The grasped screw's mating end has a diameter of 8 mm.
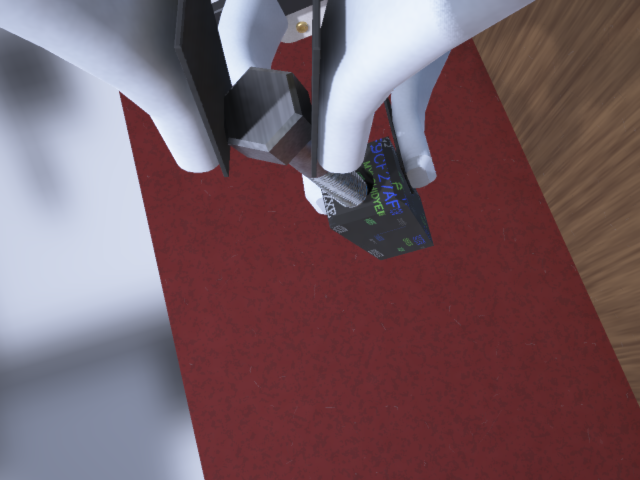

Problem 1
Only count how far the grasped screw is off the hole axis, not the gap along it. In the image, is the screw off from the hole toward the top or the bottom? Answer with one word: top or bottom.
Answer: bottom
